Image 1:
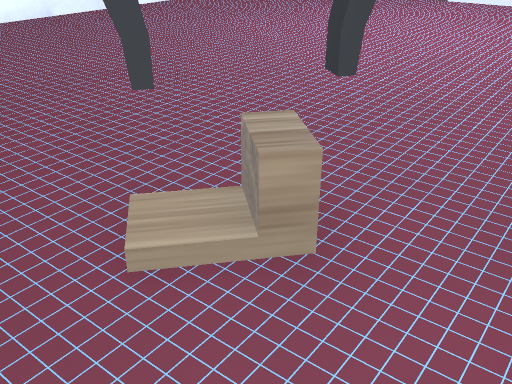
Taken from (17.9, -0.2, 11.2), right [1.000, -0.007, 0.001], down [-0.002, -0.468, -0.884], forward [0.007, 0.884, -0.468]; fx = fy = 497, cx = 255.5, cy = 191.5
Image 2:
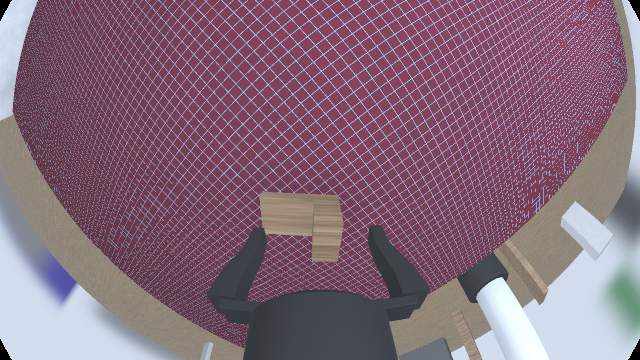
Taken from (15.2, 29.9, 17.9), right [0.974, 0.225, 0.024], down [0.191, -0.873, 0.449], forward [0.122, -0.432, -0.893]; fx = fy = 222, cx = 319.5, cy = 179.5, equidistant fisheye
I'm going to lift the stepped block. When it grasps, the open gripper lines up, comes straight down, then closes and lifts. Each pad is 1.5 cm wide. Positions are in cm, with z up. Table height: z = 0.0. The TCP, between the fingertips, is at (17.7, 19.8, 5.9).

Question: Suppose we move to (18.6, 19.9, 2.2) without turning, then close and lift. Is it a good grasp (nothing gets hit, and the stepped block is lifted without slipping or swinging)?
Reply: Yes

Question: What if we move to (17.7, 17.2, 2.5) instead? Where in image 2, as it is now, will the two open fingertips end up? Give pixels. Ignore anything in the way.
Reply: (269, 231) and (351, 230)

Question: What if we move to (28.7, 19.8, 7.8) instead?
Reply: (410, 271) and (482, 257)

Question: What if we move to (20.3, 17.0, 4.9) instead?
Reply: (296, 257) and (383, 254)

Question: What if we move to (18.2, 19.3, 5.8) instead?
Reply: (273, 240) and (373, 237)

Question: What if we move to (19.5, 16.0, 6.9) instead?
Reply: (282, 281) and (374, 277)

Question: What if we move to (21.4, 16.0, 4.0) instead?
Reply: (307, 259) and (387, 255)

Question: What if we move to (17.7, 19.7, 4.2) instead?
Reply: (269, 221) and (364, 220)

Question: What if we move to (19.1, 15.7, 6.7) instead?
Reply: (278, 280) and (369, 278)
